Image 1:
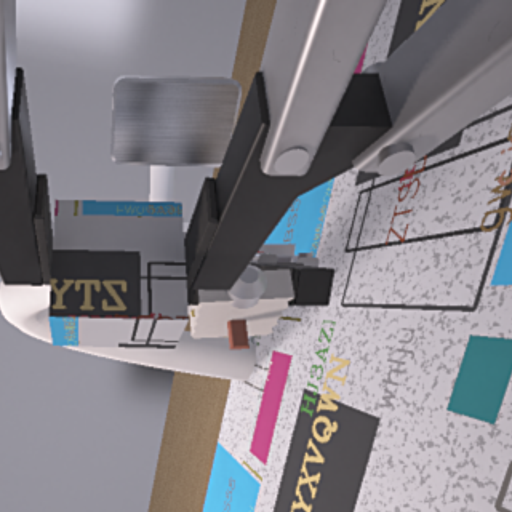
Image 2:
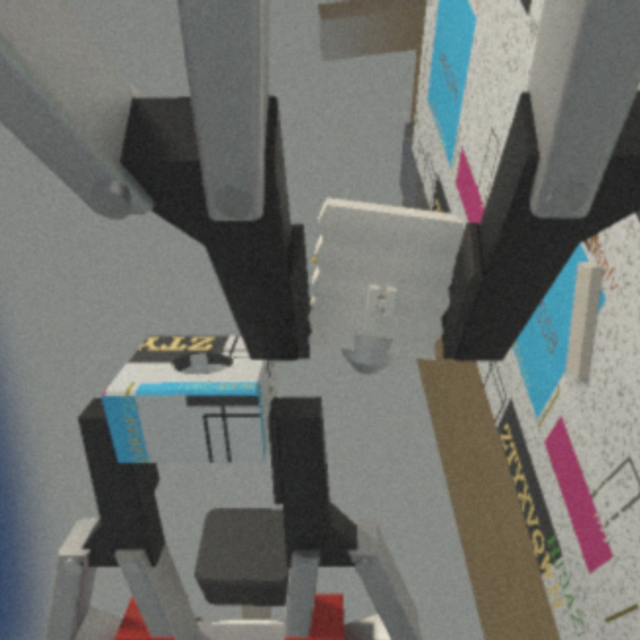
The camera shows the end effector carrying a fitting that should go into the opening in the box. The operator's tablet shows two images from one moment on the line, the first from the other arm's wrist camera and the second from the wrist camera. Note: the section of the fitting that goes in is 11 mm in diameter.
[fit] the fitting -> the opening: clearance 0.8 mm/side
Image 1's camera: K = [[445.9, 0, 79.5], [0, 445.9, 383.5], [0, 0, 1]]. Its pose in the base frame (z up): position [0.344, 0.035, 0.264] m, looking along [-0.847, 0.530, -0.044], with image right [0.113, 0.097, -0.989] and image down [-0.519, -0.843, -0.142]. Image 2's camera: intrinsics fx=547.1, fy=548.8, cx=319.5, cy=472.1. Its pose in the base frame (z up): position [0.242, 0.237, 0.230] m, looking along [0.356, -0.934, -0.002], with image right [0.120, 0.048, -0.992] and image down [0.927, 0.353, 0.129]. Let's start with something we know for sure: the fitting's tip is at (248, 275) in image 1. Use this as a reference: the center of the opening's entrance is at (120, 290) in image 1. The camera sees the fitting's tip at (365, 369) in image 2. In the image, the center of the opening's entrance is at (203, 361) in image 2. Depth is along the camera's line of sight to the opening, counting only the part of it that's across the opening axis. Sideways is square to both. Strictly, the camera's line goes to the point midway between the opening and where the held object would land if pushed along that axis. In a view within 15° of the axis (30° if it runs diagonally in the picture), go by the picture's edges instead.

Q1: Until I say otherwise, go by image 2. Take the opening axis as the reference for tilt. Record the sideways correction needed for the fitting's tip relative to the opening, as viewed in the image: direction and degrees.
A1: Right, 7°
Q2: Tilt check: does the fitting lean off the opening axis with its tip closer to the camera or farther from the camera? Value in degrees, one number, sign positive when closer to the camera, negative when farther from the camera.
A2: -1
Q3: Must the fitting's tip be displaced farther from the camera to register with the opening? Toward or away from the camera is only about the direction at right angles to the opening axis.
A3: yes
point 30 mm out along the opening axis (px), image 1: (113, 338)
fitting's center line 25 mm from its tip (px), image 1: (231, 318)
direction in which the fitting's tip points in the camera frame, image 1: [-0.13, -0.33, -0.94]
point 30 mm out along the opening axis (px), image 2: (182, 206)
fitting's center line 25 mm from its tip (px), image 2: (388, 238)
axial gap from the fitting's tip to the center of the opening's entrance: 0.5 mm
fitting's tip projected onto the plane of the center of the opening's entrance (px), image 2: (365, 371)
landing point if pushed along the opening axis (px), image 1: (249, 274)
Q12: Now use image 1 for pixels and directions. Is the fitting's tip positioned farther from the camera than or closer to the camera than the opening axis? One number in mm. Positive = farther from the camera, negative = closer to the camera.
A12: 18.0
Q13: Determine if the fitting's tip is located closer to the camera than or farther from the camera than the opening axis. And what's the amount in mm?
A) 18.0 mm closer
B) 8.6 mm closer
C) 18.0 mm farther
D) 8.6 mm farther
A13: C
